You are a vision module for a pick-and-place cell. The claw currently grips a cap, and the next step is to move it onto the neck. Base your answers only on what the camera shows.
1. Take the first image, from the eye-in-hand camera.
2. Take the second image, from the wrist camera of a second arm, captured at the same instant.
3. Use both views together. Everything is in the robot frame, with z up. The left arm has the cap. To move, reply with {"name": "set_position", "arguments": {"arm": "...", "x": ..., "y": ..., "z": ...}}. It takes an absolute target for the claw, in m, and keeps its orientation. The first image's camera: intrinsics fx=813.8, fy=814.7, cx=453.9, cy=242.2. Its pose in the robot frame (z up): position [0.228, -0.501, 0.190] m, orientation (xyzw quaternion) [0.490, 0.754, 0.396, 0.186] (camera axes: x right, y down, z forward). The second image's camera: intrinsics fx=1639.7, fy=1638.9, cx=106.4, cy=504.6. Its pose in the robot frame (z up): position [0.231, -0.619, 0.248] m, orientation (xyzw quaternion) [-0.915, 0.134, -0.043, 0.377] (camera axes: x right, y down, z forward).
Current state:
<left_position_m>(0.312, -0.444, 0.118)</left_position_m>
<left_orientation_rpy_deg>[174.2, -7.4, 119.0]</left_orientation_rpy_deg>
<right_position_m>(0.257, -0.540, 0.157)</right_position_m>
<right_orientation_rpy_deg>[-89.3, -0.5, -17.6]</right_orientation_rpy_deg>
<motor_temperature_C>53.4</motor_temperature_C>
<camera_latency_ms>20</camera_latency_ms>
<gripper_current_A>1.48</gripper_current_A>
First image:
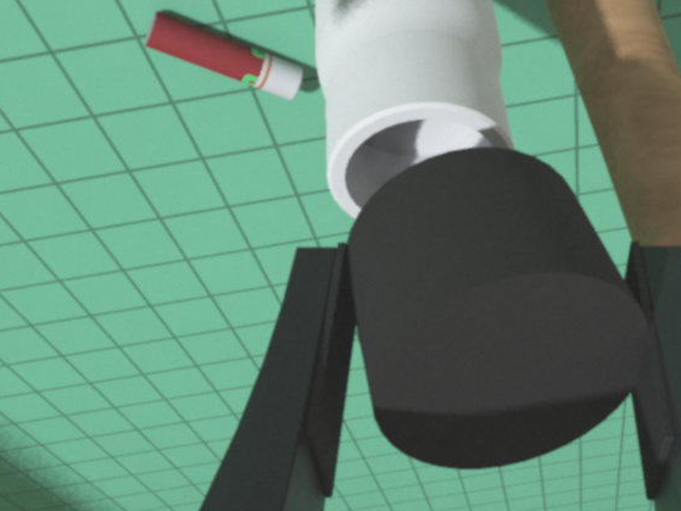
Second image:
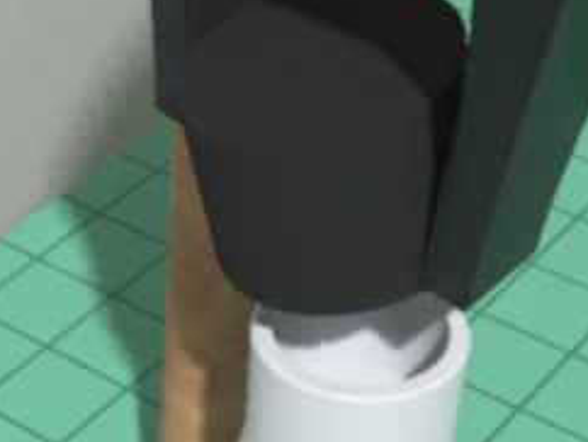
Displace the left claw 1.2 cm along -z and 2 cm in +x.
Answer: {"name": "set_position", "arguments": {"arm": "left", "x": 0.332, "y": -0.444, "z": 0.106}}

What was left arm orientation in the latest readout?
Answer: [174.2, -7.4, 119.0]
